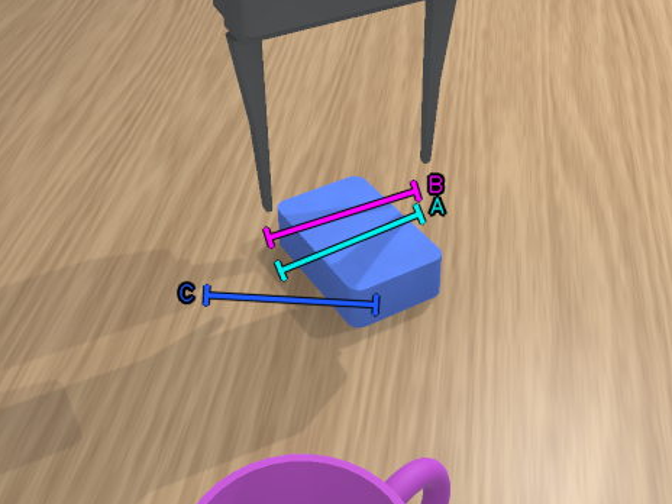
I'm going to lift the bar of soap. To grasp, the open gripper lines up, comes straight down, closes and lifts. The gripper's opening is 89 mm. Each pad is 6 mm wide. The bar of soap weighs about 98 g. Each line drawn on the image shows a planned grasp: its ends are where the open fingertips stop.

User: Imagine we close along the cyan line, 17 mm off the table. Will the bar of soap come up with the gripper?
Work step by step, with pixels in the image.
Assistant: Open fingertips: [280, 270] and [419, 213]
Way in: clear.
The fingers overlap it by 9 mm from their tips.
Width at the pads: 55 mm
Once gripped, the pads press on it head-on.
Weight: about 98 g
Center of mass: [356, 247], 1 mm horizontally from the middle of where it's gripped
The pads can hold that.
Answer: Yes.
